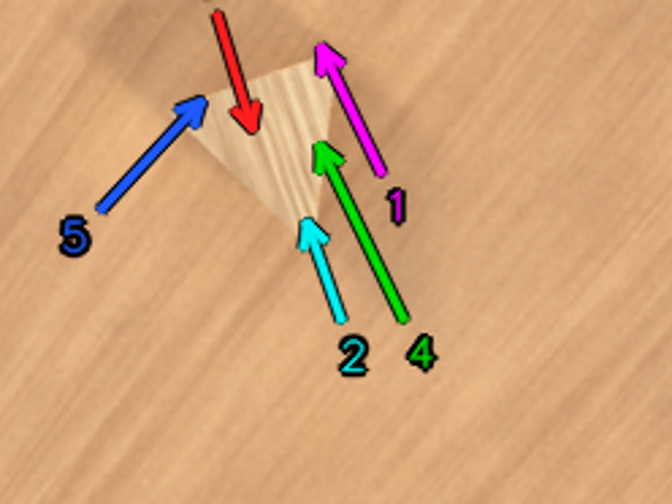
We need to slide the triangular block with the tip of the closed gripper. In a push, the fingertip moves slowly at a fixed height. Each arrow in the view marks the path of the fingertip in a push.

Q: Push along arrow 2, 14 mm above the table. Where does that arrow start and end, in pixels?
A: From [341, 319] to [307, 223]

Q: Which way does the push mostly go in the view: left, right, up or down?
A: up

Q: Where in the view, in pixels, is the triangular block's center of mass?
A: [276, 134]

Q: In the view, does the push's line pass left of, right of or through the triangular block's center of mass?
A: Through it

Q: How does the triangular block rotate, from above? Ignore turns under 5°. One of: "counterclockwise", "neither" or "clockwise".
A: neither
